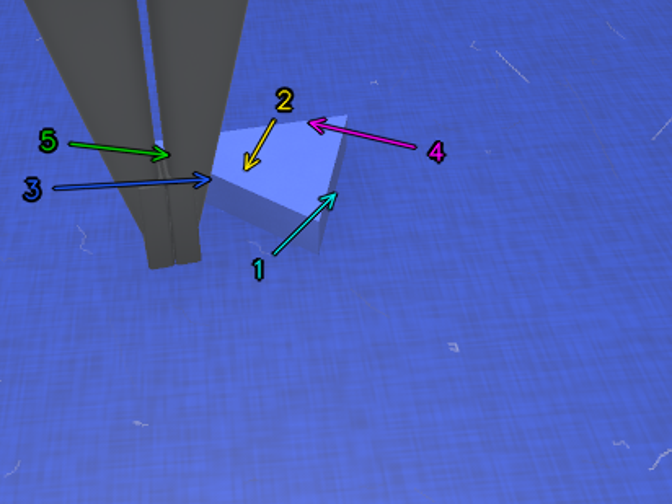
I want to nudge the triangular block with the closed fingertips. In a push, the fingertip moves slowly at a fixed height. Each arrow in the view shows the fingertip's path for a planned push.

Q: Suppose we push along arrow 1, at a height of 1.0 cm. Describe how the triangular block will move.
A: It slides, and turns counterclockwise by about 40° (seen from above).
